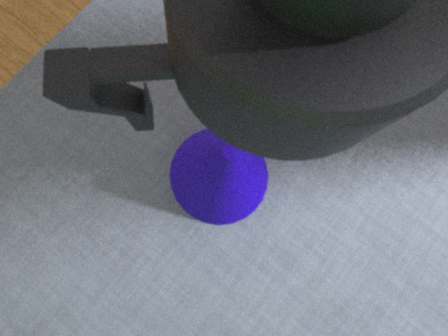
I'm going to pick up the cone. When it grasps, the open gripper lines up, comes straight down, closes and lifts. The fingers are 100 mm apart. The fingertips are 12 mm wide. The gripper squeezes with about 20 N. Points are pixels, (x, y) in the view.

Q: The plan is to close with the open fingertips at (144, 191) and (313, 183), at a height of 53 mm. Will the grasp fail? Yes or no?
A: Yes
